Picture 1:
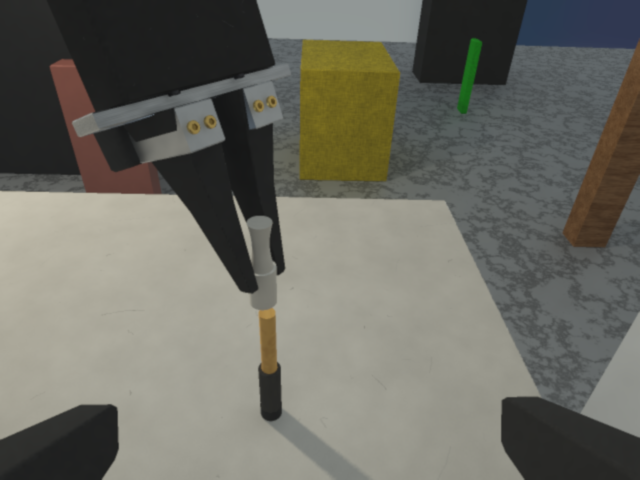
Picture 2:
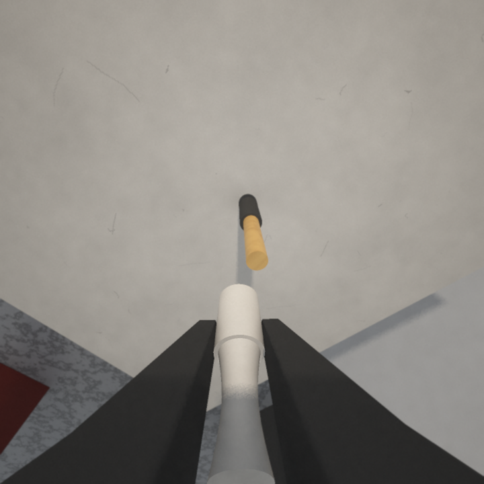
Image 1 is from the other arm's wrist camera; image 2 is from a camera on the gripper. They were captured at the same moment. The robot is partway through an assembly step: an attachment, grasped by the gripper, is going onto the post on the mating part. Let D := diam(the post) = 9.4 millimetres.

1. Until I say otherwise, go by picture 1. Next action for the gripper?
Move the attachment 1.7 mm to the right and 9.7 mm away from the viewer. Then slide it straight on.

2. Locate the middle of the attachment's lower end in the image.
[263, 301]

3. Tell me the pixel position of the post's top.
[267, 312]

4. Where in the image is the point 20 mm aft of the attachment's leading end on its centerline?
[261, 270]

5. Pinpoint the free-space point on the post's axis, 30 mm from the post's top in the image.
[265, 269]

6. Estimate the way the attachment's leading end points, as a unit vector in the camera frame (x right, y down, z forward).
[-0.03, 0.82, 0.57]

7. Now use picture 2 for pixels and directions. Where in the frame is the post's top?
[257, 261]

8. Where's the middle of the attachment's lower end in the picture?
[238, 299]

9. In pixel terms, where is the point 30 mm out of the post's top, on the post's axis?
[265, 312]

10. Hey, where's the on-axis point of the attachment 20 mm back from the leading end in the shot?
[239, 347]

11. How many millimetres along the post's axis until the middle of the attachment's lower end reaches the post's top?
17.2 mm

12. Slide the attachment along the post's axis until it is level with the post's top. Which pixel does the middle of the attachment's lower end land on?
[238, 272]

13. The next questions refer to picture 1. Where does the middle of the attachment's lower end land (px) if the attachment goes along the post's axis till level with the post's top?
[264, 325]
